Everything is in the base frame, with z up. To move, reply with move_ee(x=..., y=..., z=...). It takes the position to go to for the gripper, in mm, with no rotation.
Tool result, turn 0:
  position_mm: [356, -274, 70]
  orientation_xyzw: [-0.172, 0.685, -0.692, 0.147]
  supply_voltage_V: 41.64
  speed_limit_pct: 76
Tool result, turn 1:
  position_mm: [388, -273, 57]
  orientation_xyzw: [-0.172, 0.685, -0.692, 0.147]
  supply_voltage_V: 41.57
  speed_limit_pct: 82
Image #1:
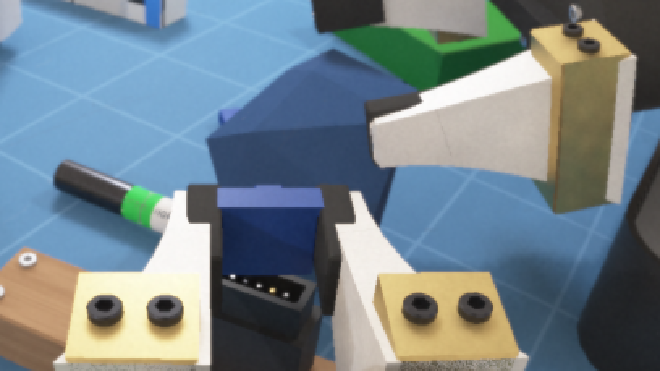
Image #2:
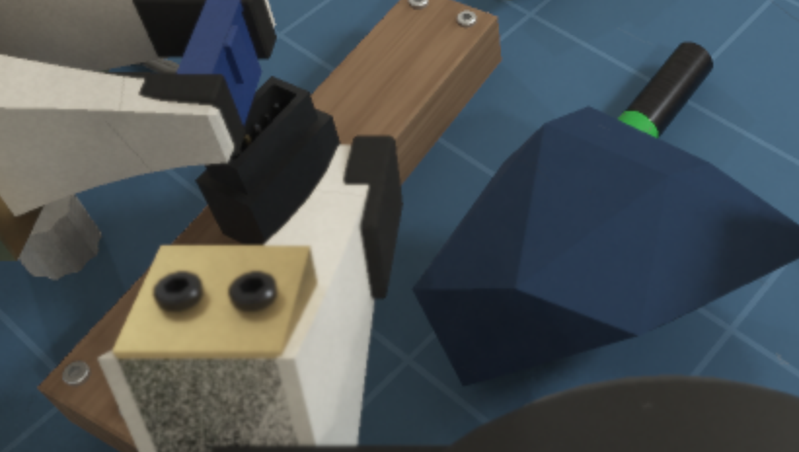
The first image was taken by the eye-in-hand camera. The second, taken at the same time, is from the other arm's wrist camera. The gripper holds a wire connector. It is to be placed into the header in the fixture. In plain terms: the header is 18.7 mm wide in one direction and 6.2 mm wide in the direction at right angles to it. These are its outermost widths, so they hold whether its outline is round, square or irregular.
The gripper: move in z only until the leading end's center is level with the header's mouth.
move_ee(x=388, y=-273, z=52)
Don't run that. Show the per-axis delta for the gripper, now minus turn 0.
[32, 1, -13]
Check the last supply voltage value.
41.57 V
